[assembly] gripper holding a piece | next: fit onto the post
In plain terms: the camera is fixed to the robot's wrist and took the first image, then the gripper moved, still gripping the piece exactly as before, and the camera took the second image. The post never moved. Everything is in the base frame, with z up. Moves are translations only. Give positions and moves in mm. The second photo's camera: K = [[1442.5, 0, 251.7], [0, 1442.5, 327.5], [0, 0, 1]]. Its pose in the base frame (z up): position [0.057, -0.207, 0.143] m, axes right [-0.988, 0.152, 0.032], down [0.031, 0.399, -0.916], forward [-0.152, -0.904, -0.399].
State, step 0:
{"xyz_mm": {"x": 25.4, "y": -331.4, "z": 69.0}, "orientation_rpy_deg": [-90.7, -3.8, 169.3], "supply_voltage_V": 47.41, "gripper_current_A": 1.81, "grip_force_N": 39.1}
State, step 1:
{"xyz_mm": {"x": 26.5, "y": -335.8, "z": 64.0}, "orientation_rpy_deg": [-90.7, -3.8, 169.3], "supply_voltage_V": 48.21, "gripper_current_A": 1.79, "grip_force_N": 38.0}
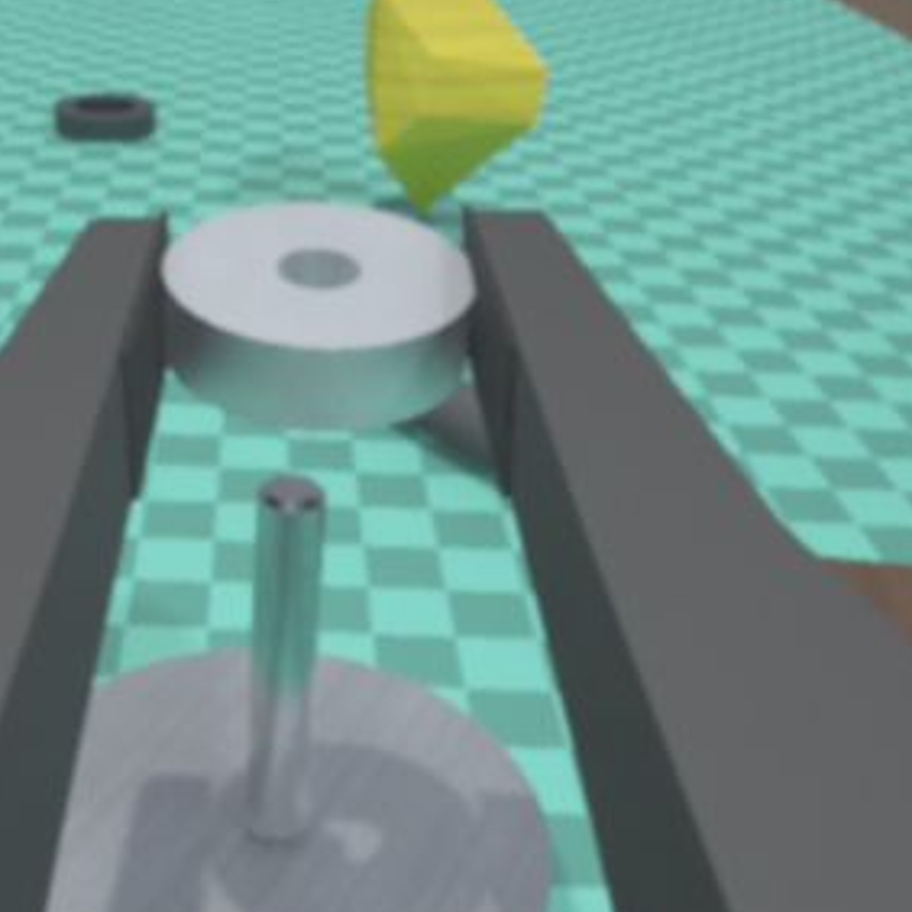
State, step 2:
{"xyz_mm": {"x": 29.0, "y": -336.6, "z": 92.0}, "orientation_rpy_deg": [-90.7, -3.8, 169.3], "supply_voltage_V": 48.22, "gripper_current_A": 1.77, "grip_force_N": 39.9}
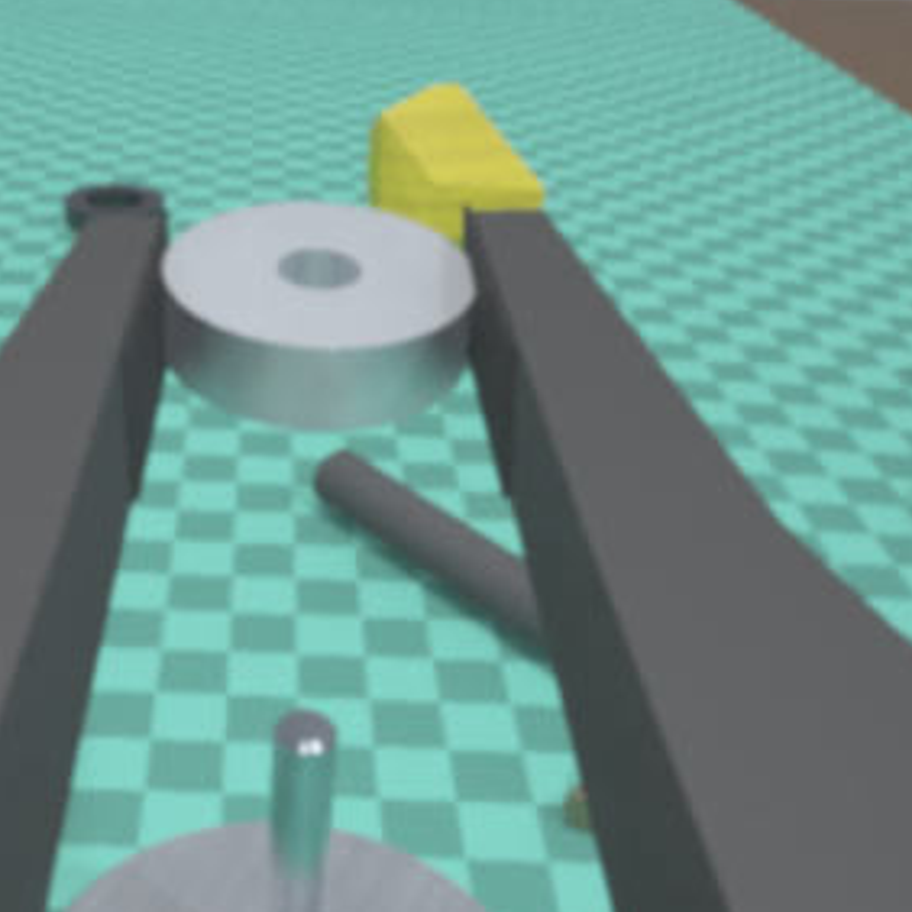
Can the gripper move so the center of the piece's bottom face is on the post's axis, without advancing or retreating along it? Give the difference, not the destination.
{"x": -0.3, "y": 4.6, "z": 0.0}

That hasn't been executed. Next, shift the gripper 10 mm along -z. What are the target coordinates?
{"x": 29.0, "y": -336.6, "z": 82.0}

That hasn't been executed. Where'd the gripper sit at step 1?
{"x": 26.5, "y": -335.8, "z": 64.0}
